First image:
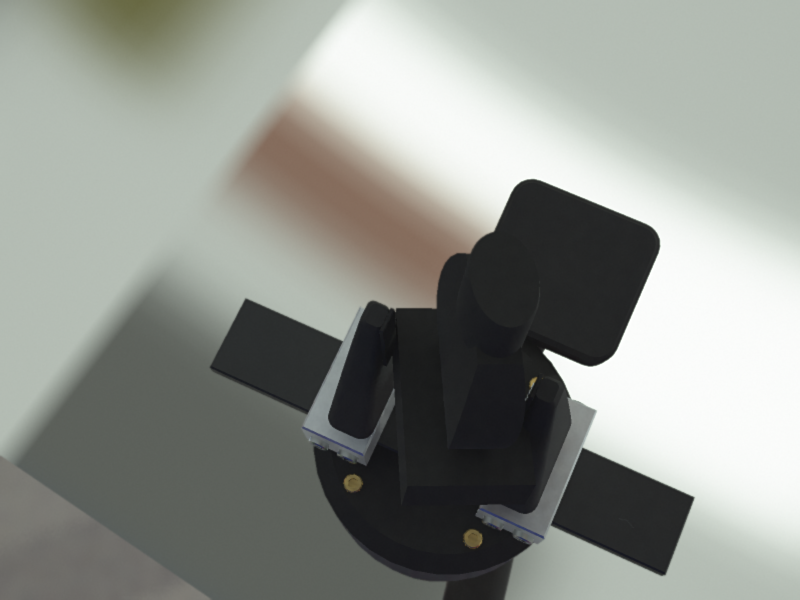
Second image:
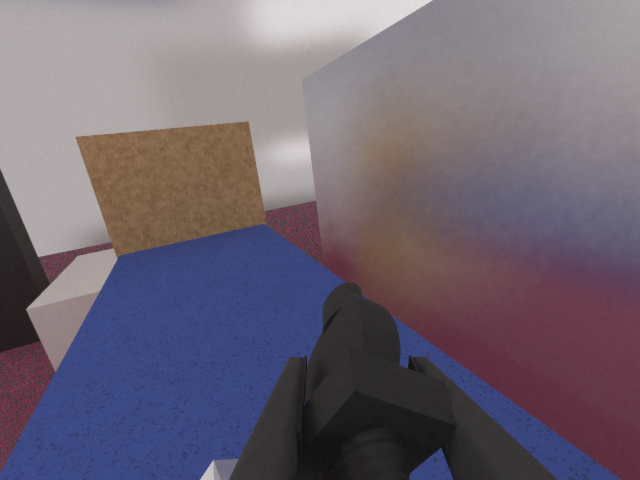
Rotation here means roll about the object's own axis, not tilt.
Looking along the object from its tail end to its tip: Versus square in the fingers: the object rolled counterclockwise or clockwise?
Clockwise

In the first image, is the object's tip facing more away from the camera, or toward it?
Toward

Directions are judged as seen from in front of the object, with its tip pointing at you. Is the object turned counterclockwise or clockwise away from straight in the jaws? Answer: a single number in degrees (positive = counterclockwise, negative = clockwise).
27

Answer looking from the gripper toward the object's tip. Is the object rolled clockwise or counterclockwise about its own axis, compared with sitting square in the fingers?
Clockwise
